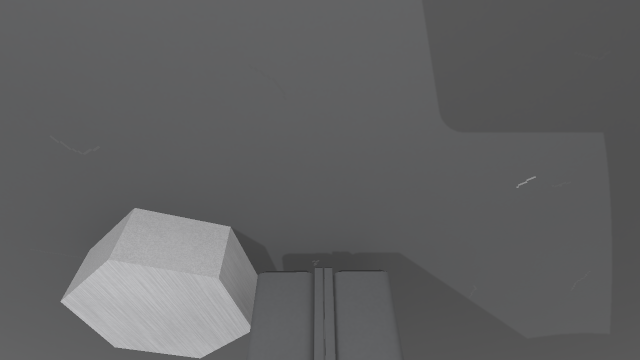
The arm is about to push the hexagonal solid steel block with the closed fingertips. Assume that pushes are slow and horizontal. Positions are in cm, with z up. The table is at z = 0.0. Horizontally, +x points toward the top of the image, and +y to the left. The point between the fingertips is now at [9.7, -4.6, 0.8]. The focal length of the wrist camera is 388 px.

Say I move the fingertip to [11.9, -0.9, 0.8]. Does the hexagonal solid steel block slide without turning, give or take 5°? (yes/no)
no

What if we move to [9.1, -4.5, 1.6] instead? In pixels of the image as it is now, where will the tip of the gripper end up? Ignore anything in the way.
[319, 335]

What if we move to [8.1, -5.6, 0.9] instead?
[358, 327]
